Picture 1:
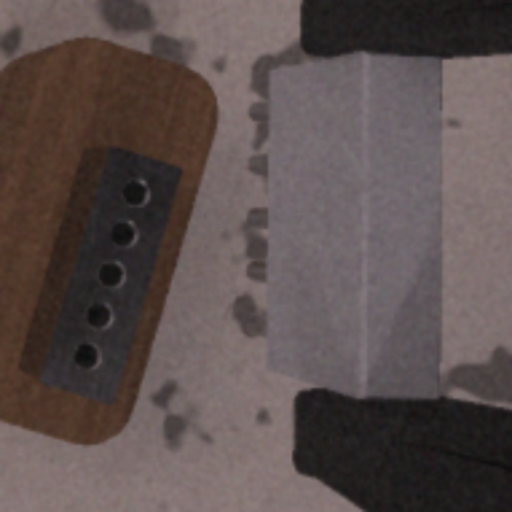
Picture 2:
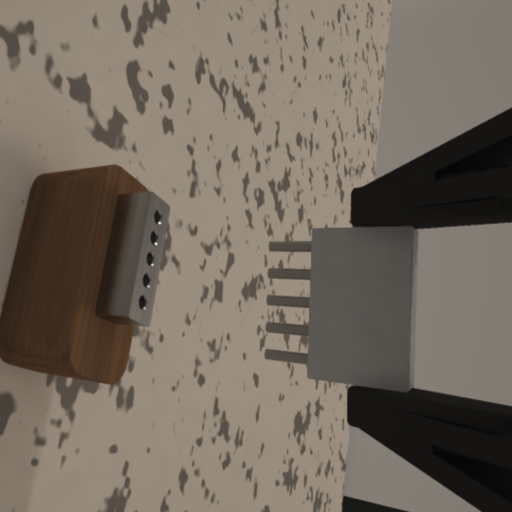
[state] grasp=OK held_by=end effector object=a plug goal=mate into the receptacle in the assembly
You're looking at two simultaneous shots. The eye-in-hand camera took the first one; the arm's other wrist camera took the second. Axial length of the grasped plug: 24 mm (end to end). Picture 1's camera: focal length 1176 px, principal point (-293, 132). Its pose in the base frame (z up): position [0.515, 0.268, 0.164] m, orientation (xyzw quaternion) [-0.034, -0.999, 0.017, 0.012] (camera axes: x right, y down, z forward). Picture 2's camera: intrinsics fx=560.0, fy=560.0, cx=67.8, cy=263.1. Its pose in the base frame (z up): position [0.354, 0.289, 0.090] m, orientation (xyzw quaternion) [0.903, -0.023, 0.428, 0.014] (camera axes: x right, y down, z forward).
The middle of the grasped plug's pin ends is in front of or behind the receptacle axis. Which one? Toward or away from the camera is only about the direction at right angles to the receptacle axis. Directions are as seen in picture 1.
Behind
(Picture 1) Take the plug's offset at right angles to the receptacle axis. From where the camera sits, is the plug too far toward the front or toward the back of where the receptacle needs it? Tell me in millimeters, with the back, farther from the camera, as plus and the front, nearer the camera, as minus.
+3 mm
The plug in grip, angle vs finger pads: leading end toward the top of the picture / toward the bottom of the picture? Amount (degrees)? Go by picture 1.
Down, 1°
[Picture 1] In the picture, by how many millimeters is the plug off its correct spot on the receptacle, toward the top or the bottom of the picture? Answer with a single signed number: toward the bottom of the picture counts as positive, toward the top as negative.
-8 mm
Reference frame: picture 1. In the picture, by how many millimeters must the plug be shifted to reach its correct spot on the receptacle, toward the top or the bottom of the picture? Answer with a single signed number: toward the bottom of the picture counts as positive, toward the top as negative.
+8 mm
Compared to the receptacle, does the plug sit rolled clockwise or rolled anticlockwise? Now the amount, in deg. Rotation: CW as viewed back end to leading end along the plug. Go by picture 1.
Anticlockwise, 15°
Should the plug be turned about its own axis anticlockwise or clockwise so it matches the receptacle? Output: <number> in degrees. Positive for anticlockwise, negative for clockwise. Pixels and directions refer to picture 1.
-15
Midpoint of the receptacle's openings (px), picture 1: (111, 274)
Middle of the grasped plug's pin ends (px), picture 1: (256, 217)
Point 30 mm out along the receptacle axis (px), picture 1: (228, 302)
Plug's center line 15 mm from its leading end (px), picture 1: (342, 222)
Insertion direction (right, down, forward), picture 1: [-0.02, 0.03, 1.00]
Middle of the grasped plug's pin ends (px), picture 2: (268, 300)
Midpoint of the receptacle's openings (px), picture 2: (150, 259)
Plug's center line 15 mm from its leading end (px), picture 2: (355, 305)
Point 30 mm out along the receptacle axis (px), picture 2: (286, 259)
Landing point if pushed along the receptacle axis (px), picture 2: (141, 294)
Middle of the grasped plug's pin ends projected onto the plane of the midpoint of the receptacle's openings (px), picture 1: (142, 208)
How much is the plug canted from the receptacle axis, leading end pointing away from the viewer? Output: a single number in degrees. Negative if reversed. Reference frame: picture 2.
-1
